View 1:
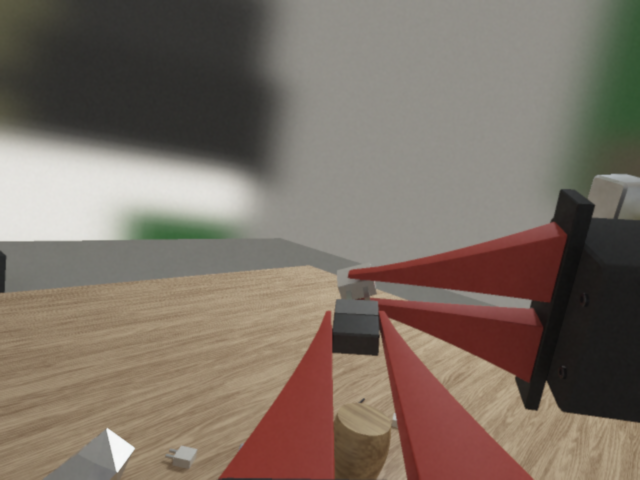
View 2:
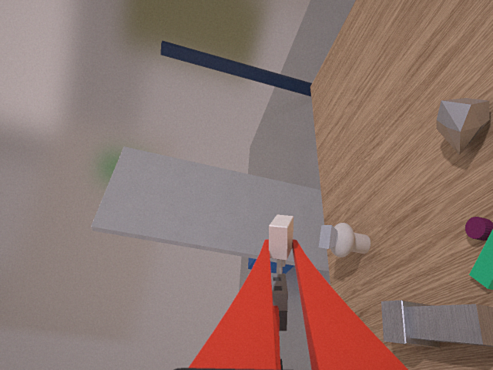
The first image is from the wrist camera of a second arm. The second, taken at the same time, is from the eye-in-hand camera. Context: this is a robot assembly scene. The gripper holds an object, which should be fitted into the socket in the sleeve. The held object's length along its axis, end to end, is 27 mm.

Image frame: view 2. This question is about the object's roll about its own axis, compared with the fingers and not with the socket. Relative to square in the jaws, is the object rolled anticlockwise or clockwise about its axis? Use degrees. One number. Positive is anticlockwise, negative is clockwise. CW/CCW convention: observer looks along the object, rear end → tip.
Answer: -16
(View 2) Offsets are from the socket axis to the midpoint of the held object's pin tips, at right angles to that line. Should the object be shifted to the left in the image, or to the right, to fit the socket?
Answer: It should be shifted to the left.
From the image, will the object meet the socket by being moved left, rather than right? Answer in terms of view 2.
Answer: Yes
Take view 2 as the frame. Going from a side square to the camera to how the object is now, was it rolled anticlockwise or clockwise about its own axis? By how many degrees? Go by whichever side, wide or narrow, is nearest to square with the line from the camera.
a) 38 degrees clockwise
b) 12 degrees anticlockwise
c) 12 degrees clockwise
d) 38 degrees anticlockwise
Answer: c
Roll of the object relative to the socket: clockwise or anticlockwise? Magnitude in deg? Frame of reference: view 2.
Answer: Clockwise, 16 degrees
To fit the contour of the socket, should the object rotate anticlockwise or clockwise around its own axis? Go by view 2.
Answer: Anticlockwise
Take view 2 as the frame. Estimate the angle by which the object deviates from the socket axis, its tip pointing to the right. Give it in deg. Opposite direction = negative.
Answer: 0
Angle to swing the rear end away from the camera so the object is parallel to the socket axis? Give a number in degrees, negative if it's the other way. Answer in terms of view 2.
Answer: -5
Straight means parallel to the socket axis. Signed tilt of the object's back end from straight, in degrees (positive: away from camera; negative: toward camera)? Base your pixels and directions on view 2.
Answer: +5°
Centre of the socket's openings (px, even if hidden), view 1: (356,309)
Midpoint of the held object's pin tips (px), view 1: (358,301)
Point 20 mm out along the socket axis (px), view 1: (357,286)
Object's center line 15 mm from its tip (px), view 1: (356,285)
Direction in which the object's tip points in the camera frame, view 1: [-0.02, 0.40, -0.92]
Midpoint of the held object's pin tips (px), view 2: (281,268)
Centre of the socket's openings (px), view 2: (277,282)
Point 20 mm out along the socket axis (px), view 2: (278,249)
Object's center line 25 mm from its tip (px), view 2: (281,223)
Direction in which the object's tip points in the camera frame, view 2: [0.01, 0.97, 0.23]
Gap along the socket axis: 9.1 mm
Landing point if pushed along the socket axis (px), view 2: (280,283)
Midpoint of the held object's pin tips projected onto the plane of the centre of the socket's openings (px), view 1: (358,313)
